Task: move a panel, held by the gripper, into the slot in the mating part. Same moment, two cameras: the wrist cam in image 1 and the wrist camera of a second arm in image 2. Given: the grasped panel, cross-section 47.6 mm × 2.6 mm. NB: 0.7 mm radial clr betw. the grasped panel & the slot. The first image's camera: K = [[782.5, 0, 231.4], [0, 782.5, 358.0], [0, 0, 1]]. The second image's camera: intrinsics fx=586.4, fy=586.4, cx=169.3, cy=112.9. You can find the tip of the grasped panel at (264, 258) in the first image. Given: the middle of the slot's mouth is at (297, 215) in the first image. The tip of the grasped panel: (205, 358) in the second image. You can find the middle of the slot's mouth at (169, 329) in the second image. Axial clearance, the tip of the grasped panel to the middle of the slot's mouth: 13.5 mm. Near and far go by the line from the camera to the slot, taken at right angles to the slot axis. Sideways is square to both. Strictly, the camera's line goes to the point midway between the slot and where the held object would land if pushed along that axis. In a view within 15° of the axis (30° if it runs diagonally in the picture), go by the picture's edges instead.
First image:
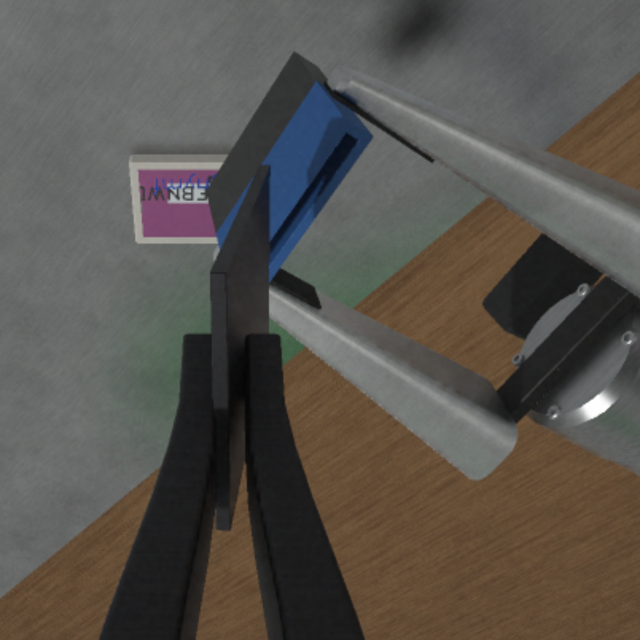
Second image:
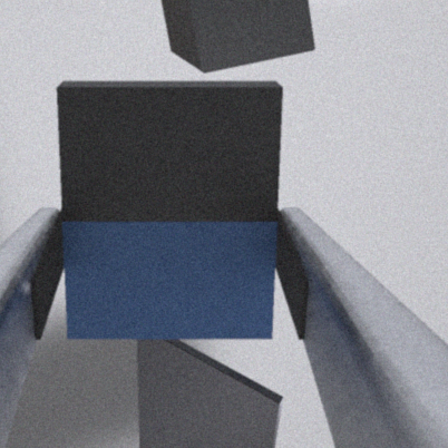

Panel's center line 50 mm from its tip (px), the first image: (242, 336)
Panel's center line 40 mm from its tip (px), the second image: (200, 439)
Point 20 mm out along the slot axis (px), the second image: (169, 392)
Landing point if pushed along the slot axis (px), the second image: (206, 316)
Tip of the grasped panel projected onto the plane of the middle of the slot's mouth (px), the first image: (256, 235)

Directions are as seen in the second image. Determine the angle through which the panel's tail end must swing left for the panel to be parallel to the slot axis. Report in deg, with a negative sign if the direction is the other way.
-1.2

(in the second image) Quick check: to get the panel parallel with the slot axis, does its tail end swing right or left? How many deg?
Right, 1.2 degrees

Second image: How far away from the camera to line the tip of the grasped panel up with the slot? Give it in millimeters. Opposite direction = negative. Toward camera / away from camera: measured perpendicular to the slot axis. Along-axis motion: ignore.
-6.7

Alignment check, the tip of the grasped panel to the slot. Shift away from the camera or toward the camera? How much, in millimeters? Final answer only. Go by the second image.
Toward, 6.7 mm

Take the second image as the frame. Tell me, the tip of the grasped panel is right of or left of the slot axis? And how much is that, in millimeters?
Right, 10.1 mm

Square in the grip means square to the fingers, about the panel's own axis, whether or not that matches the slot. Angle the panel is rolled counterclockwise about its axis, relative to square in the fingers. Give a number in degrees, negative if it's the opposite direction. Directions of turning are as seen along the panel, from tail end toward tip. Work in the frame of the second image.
0.6

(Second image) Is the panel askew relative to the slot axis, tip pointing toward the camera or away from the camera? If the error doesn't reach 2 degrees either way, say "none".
Toward

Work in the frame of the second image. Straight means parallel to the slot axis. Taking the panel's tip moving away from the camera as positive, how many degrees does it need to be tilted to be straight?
17.0°

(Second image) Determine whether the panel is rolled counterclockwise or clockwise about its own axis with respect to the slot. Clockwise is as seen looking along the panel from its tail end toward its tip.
Counterclockwise

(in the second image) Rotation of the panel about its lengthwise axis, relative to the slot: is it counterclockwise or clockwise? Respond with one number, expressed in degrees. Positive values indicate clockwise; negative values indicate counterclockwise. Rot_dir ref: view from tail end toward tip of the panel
-33.1

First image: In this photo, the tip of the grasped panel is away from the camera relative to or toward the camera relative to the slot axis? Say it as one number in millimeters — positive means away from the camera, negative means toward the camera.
1.0

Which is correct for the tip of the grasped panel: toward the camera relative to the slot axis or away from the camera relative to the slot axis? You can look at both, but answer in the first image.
Away
